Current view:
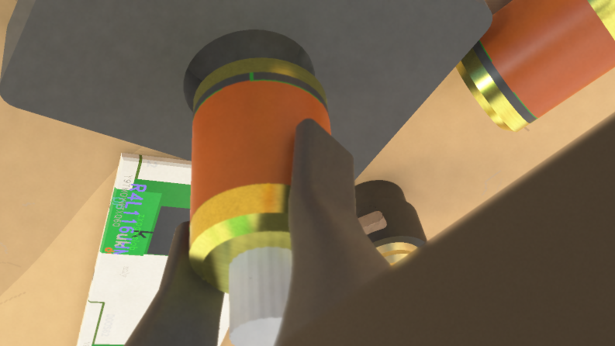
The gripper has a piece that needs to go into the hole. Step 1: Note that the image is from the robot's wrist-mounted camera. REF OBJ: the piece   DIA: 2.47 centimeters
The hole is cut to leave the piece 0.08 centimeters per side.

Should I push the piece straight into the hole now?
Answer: No. Swing the piece's back end 7.1 degrees right and 4.9 degrees toward the camera, pivoting on its leading end. Shift the piece 1.3 mm left and 3.9 mm away from the camera. Then guide it straight in.
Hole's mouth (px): (250, 85)
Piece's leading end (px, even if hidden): (260, 99)
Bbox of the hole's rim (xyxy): [183, 29, 314, 134]
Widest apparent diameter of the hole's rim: 132 px
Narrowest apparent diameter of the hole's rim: 103 px
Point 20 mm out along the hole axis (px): (264, 155)
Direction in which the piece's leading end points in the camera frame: [-0.09, -0.81, 0.57]
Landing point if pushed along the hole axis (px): (253, 68)
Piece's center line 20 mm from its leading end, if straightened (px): (277, 175)
